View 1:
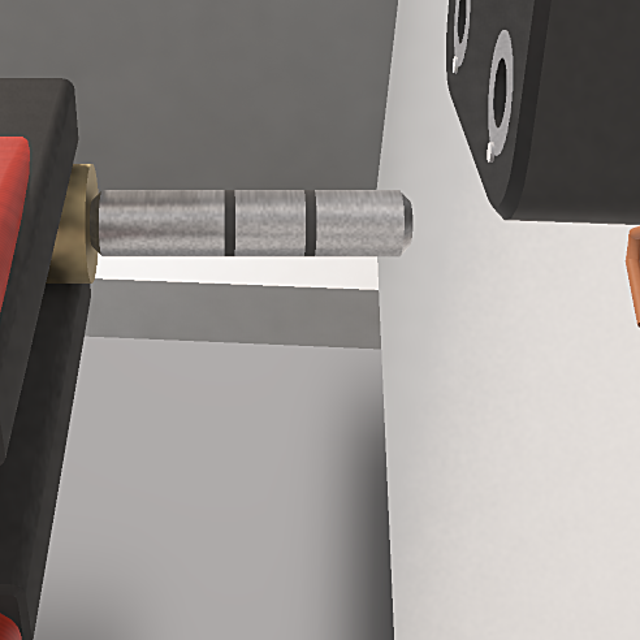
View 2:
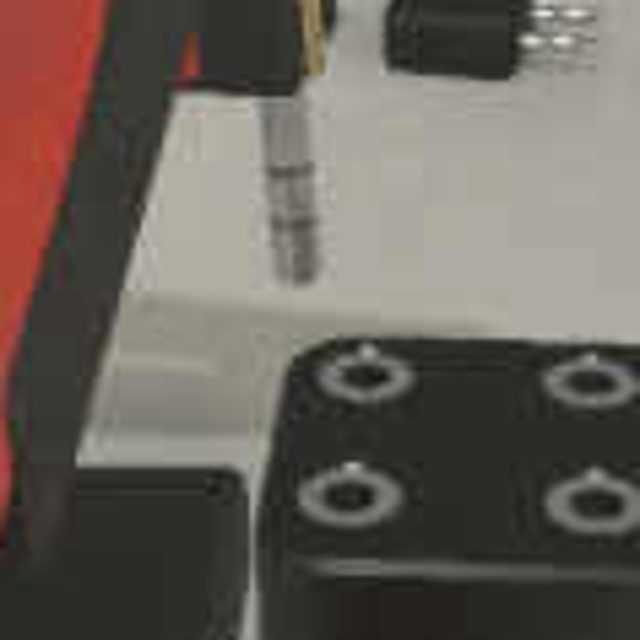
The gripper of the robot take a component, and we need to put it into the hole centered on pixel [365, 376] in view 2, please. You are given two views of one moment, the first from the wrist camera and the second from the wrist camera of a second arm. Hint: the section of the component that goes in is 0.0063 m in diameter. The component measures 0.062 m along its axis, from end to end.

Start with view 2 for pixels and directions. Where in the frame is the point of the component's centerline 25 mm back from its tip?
(283, 106)
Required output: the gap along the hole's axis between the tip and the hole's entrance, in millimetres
8.9 mm
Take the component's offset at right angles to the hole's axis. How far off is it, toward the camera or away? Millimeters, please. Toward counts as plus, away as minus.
-10.8 mm
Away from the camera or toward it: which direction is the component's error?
Away from the camera.
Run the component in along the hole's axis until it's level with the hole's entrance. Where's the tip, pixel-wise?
(300, 337)
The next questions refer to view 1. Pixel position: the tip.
(409, 223)
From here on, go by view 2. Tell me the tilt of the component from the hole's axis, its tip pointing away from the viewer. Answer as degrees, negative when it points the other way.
-1
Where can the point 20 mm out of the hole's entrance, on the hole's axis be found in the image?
(365, 241)
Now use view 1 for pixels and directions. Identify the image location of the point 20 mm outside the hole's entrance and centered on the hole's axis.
(296, 86)
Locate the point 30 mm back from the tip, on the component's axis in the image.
(92, 223)
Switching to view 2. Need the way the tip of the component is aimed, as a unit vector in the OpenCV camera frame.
[0.04, 0.88, 0.47]
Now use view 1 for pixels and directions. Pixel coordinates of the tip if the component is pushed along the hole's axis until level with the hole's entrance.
(503, 227)
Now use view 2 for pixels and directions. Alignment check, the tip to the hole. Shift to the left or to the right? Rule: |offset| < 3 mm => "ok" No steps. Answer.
right
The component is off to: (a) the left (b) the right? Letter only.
a
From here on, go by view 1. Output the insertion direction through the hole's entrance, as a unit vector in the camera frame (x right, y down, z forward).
[1.00, 0.04, -0.05]
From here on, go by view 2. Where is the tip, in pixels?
(299, 279)
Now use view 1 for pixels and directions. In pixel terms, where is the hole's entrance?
(500, 93)
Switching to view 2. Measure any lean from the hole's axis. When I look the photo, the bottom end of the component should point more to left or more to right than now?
left
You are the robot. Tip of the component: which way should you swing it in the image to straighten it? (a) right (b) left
b
